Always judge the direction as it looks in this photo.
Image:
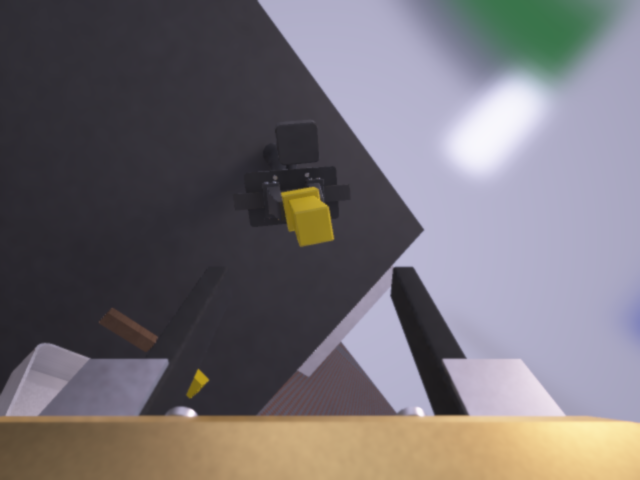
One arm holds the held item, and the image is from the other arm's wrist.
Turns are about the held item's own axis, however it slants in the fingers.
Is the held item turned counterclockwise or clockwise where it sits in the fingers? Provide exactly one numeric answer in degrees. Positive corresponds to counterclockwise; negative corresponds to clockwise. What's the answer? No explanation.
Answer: +5
